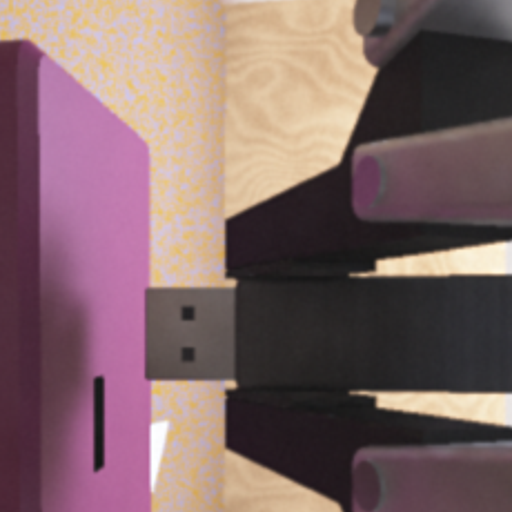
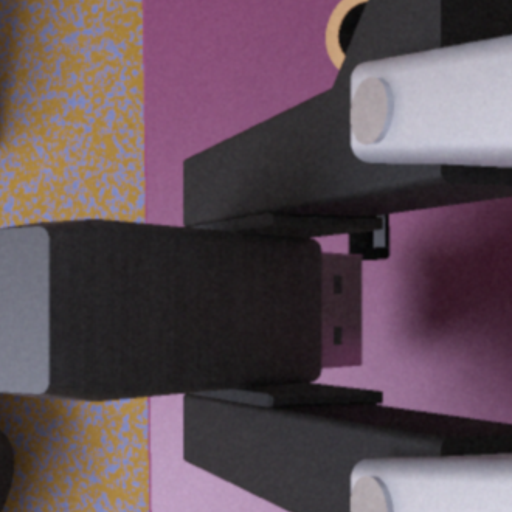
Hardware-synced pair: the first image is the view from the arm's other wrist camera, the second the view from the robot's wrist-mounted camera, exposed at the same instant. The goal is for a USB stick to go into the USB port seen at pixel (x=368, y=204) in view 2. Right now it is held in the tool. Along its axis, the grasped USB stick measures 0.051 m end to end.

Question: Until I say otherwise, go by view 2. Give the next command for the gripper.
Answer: Move the USB stick 11.9 mm up in the image and 2.0 mm away from the camera. Then guide it straight in.
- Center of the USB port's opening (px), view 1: (99, 423)
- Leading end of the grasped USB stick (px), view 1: (148, 333)
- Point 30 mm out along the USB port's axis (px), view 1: (326, 428)
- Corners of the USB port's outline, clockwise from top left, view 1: (93, 377), (104, 374), (104, 467), (93, 474)
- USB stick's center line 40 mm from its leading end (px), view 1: (468, 333)
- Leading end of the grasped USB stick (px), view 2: (344, 310)
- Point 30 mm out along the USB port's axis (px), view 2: (218, 182)
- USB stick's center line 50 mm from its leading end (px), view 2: (26, 310)
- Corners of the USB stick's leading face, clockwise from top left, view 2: (326, 255), (363, 254), (363, 365), (326, 364)
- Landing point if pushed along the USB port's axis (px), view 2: (374, 310)
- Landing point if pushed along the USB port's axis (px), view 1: (97, 333)
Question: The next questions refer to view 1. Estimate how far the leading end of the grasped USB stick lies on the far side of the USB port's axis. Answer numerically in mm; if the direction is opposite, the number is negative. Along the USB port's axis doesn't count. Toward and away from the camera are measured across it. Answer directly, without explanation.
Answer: -1.5
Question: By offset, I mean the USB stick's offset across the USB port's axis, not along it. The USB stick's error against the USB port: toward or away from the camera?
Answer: Toward
